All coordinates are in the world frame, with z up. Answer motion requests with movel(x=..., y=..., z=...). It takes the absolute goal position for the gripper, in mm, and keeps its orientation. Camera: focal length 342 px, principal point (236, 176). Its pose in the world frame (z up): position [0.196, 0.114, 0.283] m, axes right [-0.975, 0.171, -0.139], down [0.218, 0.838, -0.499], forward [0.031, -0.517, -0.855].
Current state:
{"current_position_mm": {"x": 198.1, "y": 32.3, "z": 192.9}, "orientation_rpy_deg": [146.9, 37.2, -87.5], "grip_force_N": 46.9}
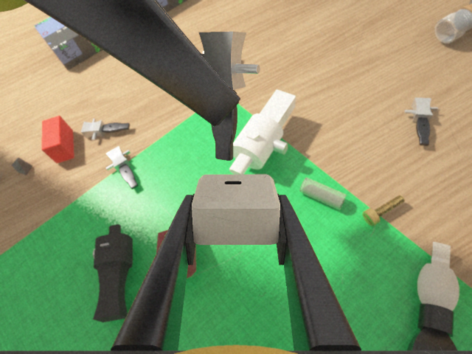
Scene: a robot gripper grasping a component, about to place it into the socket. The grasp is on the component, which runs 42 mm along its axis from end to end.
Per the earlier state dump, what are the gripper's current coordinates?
{"x": 198.1, "y": 32.3, "z": 192.9}
